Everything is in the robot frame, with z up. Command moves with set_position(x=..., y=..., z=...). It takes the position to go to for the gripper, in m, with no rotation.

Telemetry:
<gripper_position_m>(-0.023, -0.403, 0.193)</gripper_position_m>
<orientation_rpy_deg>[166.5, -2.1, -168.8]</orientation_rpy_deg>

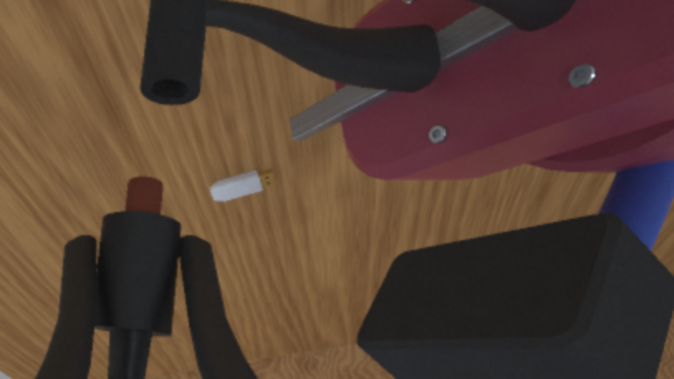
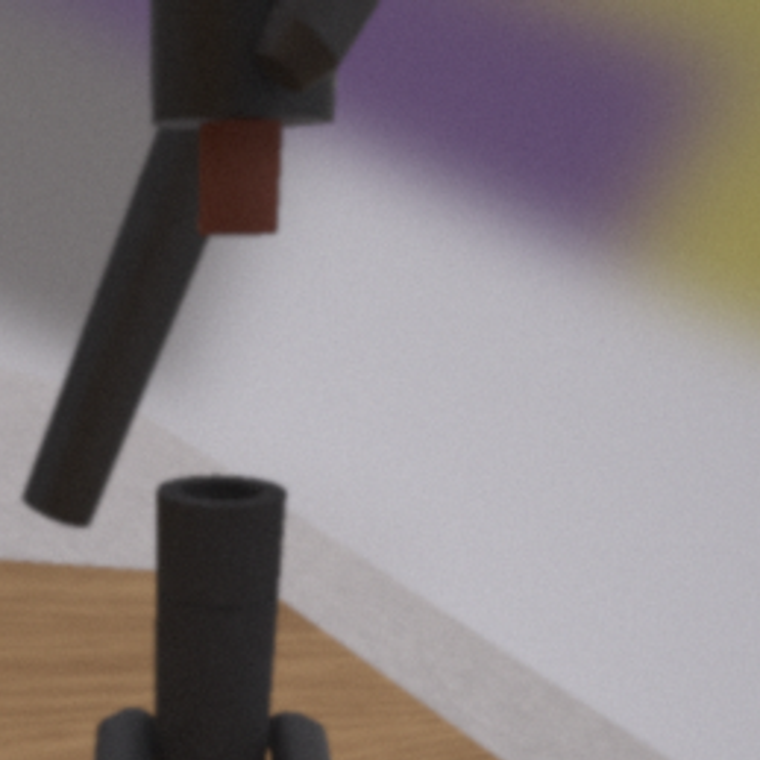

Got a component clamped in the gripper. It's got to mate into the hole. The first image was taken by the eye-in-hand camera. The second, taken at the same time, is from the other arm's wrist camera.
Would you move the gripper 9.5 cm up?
set_position(x=-0.023, y=-0.403, z=0.288)
